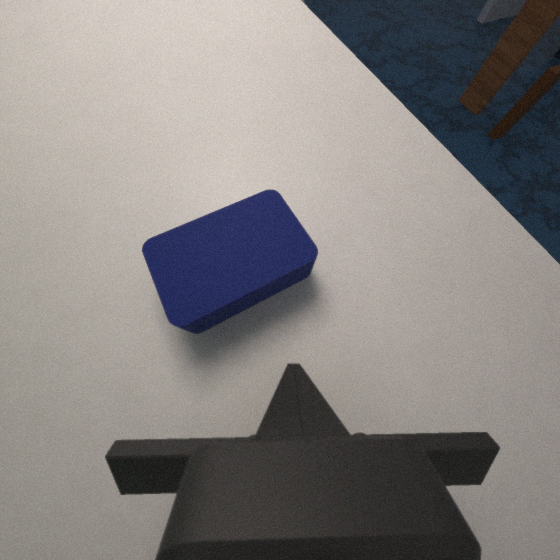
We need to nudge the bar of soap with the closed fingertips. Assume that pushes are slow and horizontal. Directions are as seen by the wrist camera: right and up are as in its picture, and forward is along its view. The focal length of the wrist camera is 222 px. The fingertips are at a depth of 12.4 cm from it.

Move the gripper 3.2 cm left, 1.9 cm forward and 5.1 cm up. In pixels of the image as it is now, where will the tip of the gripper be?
(242, 275)

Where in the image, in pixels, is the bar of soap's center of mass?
(234, 259)

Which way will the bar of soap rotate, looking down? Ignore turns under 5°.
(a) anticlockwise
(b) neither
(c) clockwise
b
